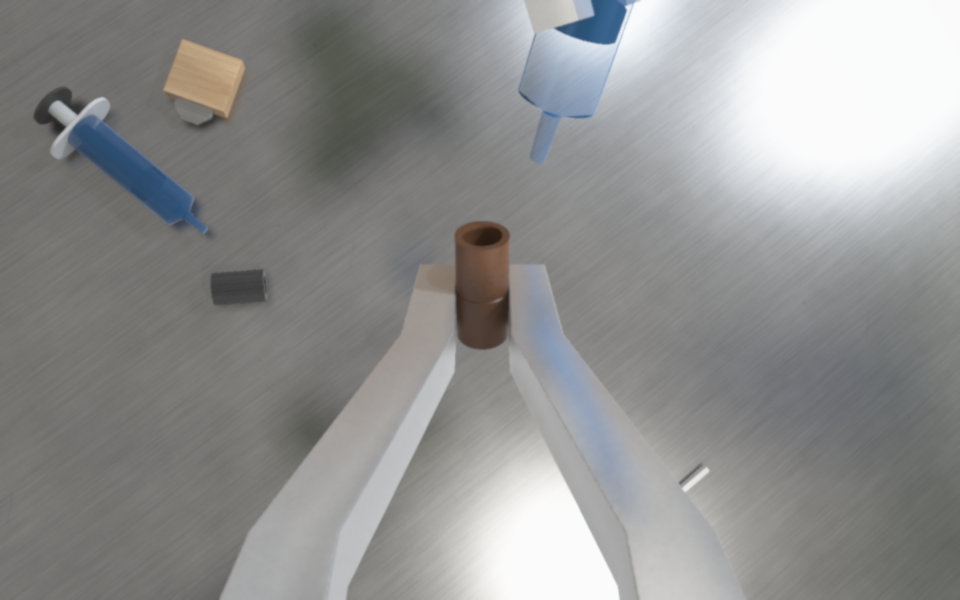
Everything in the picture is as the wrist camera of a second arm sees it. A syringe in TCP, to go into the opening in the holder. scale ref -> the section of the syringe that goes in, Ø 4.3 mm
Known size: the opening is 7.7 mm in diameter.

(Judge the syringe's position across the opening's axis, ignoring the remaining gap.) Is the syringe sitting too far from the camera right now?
Yes
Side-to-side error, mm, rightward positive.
10.6 mm
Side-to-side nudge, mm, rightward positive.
-10.6 mm
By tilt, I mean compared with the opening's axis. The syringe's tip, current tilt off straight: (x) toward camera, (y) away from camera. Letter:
x
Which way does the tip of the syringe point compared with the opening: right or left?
Left
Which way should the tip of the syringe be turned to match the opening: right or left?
Right
